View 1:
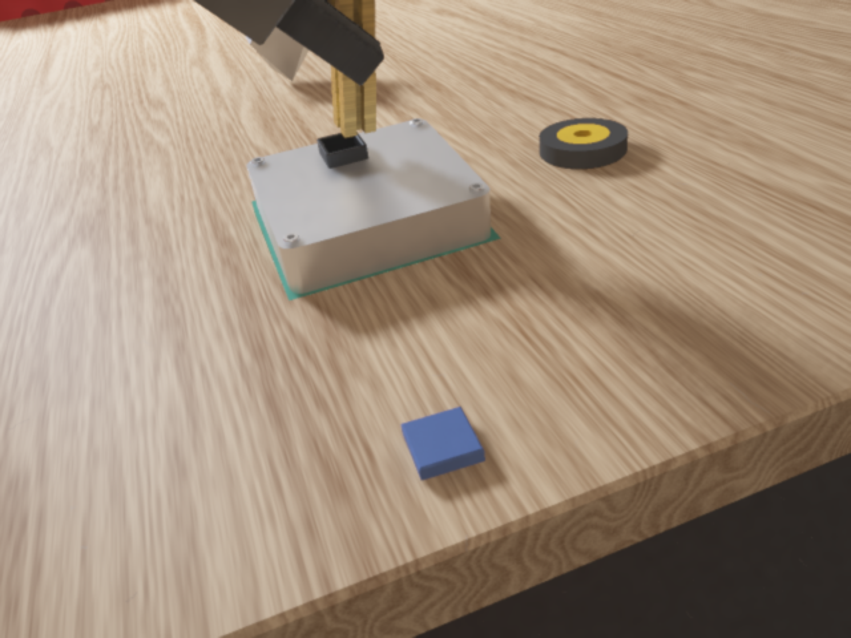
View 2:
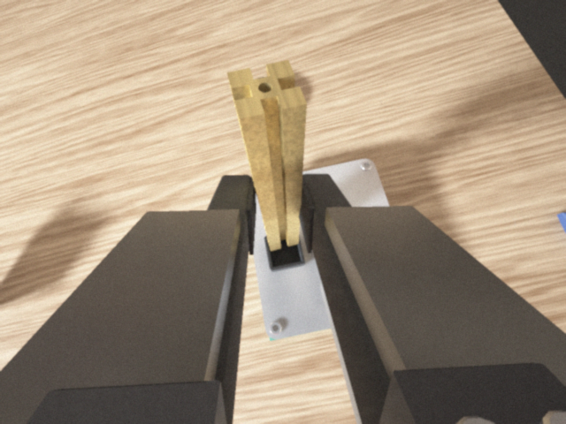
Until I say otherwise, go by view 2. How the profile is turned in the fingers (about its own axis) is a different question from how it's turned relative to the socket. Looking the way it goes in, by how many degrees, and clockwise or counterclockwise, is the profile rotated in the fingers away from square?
It's rotated 12° counterclockwise away from square.

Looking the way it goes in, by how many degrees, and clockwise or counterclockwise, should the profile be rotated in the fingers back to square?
It should be rotated 12° clockwise back to square.

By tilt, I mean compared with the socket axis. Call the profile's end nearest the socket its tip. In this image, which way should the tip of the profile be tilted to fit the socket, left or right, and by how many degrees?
Right, 3 degrees

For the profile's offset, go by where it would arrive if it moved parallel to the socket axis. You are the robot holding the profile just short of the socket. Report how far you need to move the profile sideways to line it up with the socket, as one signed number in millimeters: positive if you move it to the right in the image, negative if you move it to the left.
+1 mm

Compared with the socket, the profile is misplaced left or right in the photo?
Left

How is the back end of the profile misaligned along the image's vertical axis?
Tilted up

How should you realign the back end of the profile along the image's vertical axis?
Tilt it down

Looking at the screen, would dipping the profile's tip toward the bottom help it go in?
No

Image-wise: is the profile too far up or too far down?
Too far up

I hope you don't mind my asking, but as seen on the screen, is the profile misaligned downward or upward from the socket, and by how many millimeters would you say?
Upward, 7 mm

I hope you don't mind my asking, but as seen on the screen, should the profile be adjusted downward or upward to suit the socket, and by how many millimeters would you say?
Downward, 7 mm

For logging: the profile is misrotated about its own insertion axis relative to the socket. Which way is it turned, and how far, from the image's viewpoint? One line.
counterclockwise 4 degrees

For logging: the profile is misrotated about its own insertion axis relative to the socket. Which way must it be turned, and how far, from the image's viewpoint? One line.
clockwise 4 degrees
